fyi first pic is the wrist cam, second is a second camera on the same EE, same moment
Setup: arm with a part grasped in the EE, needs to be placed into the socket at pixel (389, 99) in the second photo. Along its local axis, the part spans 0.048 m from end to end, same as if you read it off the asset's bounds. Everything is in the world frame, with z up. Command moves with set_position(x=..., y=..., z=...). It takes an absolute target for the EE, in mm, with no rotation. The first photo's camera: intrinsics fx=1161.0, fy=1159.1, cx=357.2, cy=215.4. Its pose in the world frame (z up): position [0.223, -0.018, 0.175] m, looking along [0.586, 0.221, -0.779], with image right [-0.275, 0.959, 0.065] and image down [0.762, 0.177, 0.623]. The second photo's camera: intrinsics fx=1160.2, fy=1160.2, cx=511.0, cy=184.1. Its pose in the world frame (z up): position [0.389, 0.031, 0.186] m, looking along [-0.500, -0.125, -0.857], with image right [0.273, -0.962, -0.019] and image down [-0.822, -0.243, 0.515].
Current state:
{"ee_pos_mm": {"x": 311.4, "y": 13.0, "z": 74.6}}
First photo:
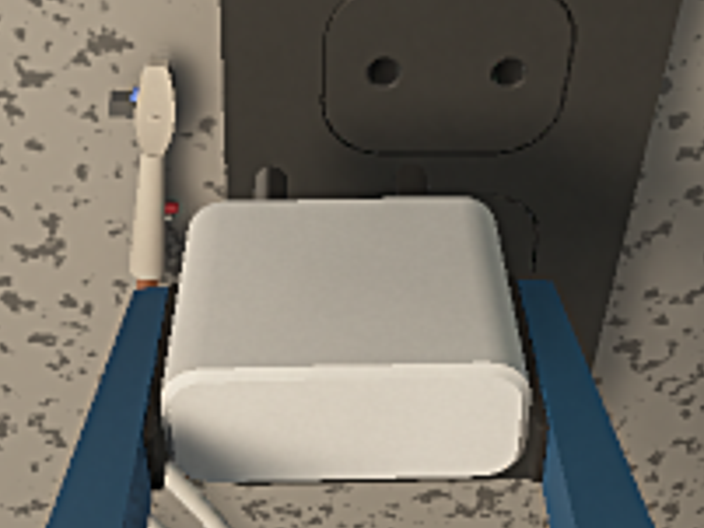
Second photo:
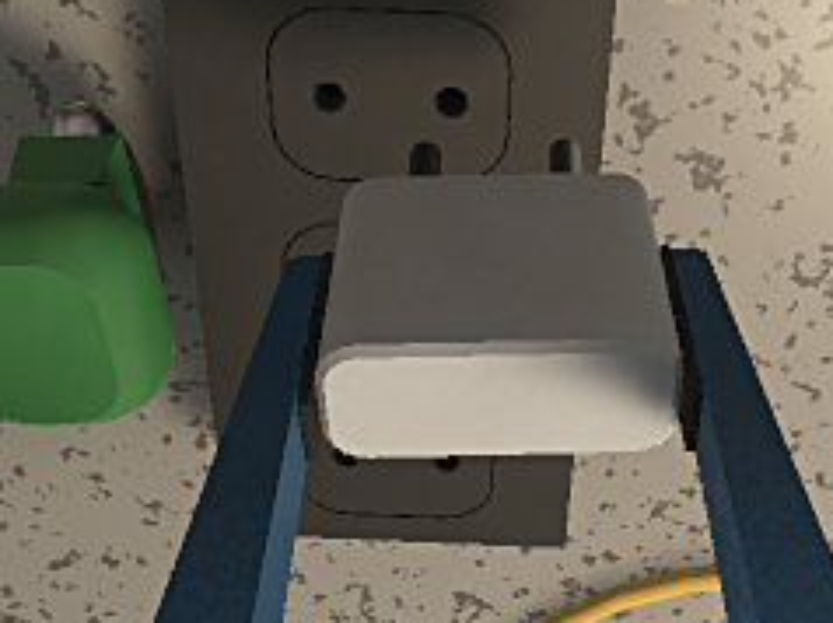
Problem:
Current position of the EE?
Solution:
{"x": 311.4, "y": 13.0, "z": 74.6}
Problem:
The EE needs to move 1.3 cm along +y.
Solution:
set_position(x=311.4, y=26.0, z=74.6)
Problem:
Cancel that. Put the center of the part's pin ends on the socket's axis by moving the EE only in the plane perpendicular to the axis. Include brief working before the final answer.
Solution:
Now at {"x": 311.4, "y": 13.0, "z": 74.6}
Move by {"x": -7.5, "y": 15.6, "z": 0.0}
x: 311.4 - 7.5 = 303.9
y: 13.0 + 15.6 = 28.6
z: 74.6 + 0.0 = 74.6
Final answer: set_position(x=303.9, y=28.6, z=74.6)
